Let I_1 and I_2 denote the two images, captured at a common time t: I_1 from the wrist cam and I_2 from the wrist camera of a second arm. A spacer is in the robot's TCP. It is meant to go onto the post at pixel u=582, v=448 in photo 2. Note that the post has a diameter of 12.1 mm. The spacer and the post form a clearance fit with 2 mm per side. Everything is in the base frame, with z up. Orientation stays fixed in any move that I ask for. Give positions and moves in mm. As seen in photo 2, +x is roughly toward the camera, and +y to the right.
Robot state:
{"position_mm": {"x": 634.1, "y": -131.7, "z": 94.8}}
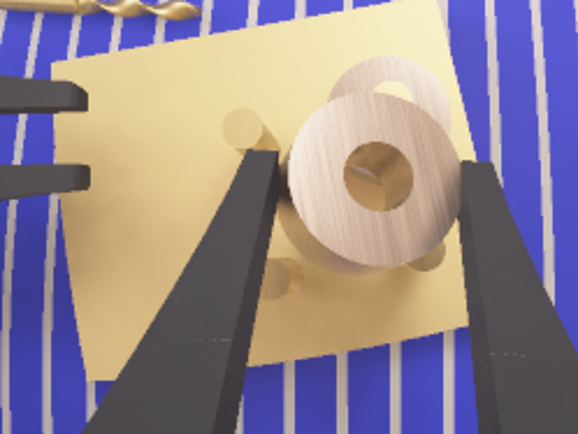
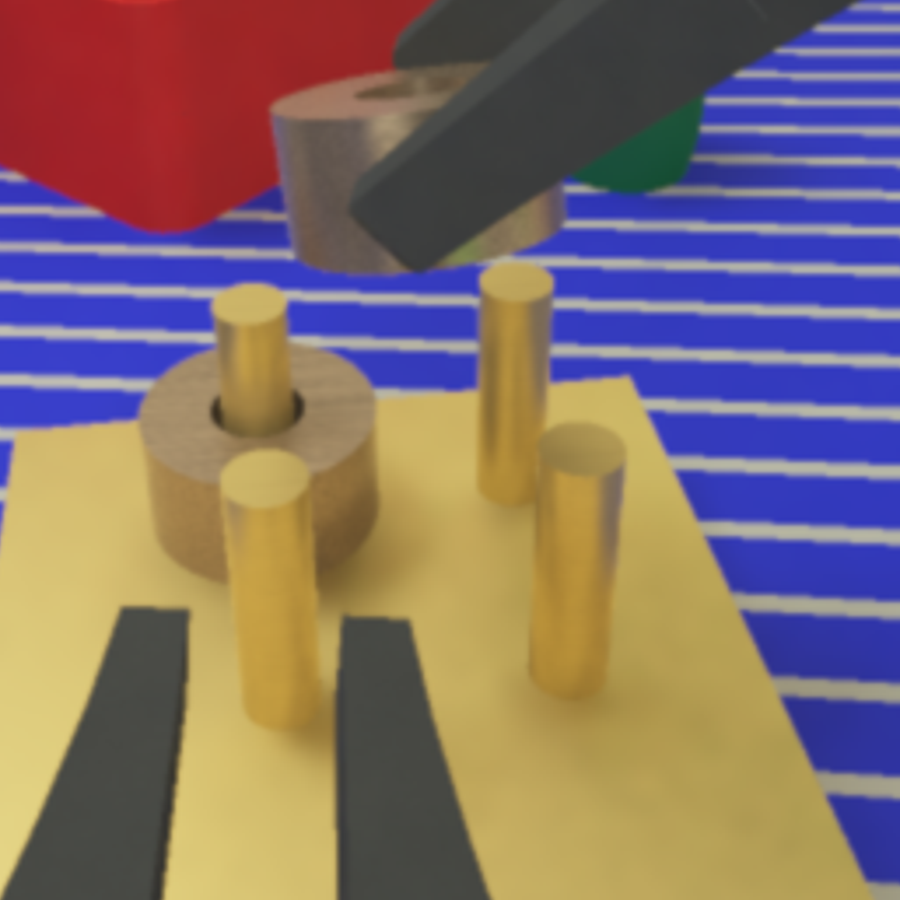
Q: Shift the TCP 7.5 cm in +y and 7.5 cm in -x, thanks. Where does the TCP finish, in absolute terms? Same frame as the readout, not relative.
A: {"x": 559.1, "y": -56.7, "z": 94.8}
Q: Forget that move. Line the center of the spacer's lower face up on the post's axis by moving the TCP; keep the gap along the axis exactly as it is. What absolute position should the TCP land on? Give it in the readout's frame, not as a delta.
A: {"x": 658.9, "y": -110.6, "z": 94.8}
